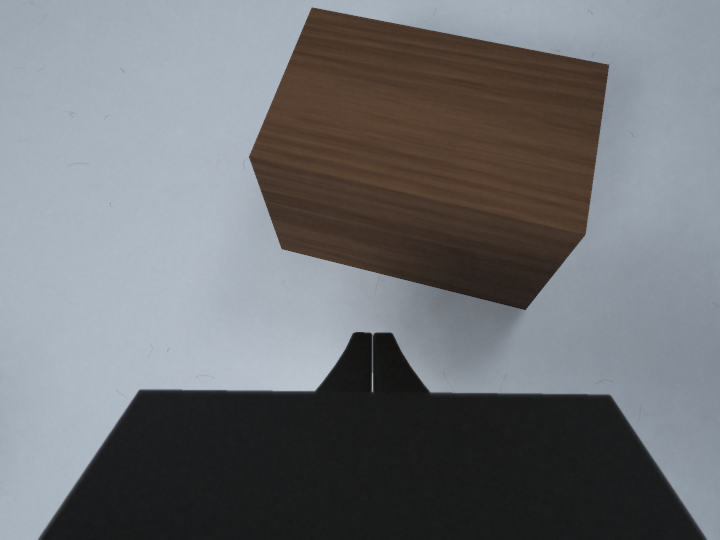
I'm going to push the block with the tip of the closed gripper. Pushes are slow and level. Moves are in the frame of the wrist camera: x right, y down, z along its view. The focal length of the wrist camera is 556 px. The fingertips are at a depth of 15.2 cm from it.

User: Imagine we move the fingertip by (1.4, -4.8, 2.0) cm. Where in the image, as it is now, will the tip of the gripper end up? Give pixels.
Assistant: (416, 181)

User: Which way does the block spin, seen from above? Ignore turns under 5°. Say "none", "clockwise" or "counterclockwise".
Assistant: none

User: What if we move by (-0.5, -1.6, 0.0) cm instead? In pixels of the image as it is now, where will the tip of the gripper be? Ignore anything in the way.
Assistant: (354, 287)

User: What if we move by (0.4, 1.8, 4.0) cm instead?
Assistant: (381, 380)
